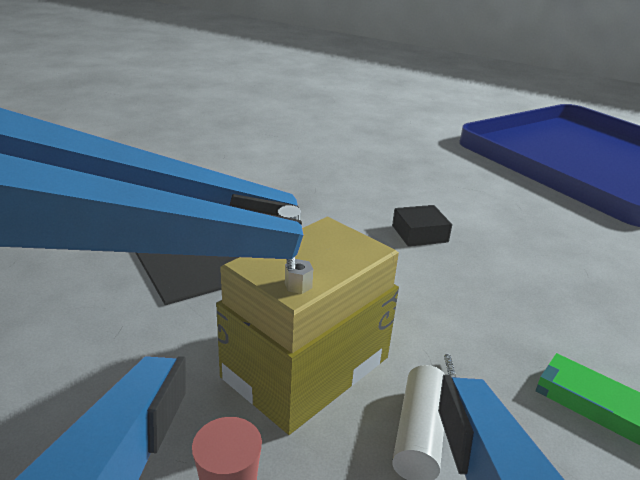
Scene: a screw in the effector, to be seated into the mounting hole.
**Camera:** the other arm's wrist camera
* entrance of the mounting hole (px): (299, 266)
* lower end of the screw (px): (290, 267)
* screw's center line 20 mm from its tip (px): (289, 216)
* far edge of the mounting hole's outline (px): (299, 263)
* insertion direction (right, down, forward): [-0.06, 0.85, 0.52]
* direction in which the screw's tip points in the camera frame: [-0.01, 0.82, 0.57]
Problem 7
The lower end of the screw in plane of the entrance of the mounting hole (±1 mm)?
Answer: yes
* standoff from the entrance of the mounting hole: 0.3 mm
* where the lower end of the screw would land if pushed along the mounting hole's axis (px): (290, 268)
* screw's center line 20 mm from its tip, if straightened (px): (292, 214)
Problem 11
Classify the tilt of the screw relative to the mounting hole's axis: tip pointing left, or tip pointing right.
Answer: right
